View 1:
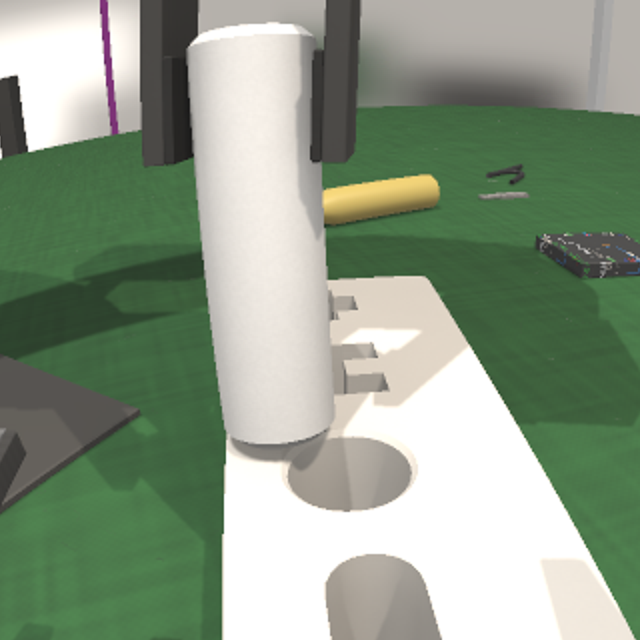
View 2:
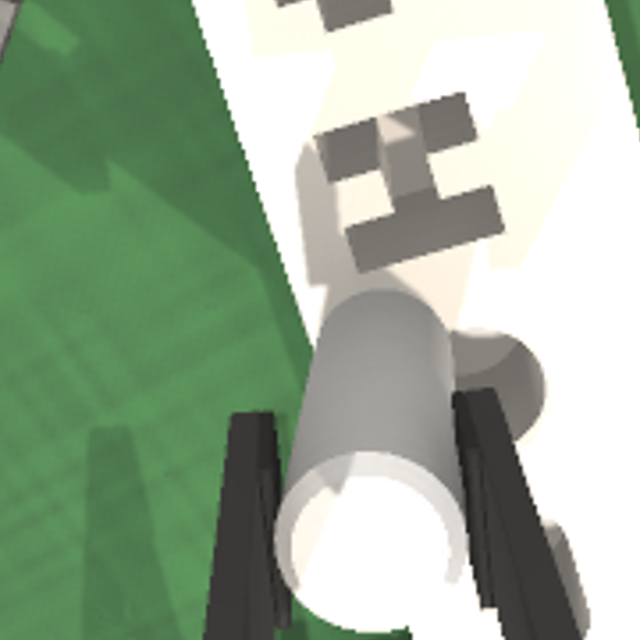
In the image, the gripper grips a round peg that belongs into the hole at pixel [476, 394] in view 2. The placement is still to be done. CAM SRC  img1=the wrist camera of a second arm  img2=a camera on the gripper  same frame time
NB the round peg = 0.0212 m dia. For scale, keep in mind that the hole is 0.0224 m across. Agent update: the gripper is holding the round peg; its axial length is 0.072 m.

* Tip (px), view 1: (280, 428)
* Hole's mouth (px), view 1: (349, 466)
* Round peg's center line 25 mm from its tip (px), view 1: (268, 300)
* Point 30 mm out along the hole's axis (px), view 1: (345, 311)
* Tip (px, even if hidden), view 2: (383, 351)
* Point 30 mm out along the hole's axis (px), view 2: (495, 492)
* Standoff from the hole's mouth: 1 mm
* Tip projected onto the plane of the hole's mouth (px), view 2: (383, 347)
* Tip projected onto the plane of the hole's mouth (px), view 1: (281, 434)

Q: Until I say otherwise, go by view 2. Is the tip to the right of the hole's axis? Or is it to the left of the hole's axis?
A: Left

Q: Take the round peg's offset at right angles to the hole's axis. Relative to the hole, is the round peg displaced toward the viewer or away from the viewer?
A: Toward the viewer

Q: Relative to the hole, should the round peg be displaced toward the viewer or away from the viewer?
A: Away from the viewer

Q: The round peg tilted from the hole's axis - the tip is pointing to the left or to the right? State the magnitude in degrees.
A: 2° right

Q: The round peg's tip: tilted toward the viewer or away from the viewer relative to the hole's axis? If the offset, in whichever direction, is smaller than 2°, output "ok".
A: Away

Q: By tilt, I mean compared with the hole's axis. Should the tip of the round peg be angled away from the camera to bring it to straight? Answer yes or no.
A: no

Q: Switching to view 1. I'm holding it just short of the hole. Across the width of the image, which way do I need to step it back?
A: To the right.

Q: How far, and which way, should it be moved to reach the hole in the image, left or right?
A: 12 mm right

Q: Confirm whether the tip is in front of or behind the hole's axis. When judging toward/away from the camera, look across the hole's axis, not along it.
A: Behind

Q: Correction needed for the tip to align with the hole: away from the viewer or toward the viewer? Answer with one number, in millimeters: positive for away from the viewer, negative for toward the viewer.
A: -12
